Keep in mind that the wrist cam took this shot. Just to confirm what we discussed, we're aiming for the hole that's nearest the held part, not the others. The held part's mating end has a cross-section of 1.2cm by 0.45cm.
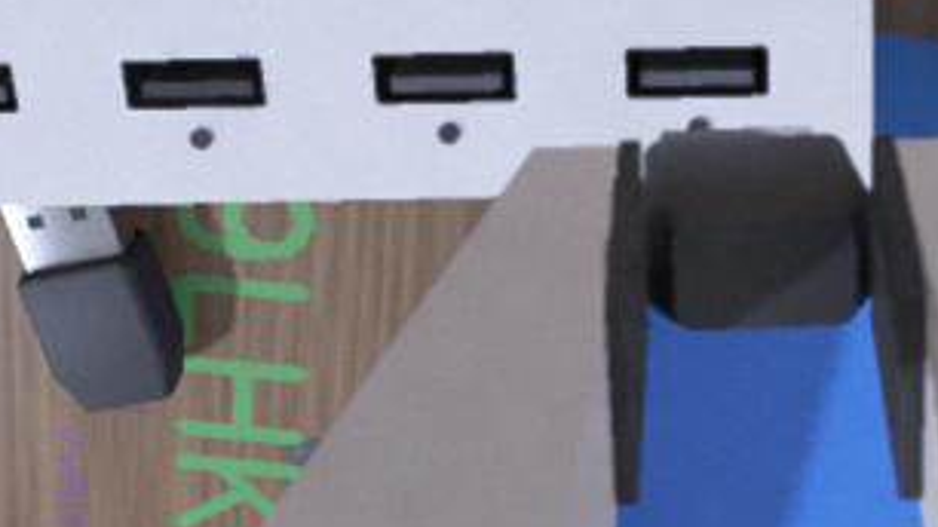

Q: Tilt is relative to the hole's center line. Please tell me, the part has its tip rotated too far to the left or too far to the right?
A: Too far to the left.
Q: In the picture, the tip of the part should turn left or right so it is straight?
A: right
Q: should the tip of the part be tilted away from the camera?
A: no
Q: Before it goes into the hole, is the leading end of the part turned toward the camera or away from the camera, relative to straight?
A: away
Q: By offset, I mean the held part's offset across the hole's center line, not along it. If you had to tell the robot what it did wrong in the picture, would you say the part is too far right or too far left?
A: I'd say it's too far right.
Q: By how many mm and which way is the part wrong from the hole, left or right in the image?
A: 3.2 mm right
